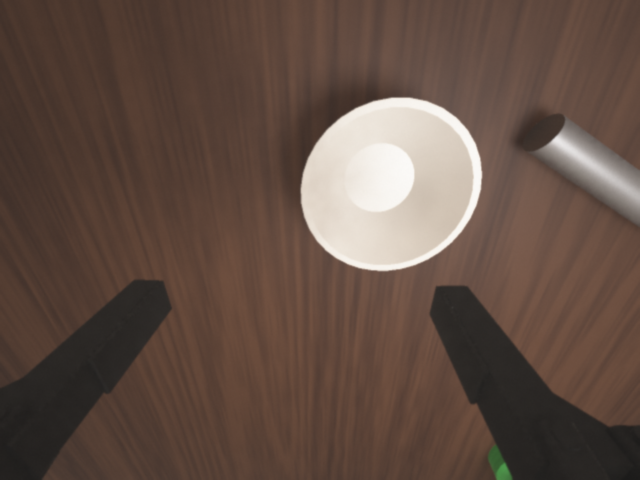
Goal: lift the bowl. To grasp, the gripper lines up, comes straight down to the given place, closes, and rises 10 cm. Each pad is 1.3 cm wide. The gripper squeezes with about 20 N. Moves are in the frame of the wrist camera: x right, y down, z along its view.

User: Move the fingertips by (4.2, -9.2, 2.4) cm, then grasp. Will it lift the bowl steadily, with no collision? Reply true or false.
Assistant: false

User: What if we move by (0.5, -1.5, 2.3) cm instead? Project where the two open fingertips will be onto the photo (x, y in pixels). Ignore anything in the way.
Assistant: (207, 250) and (423, 254)

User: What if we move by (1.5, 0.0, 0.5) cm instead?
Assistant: (213, 291) and (465, 296)
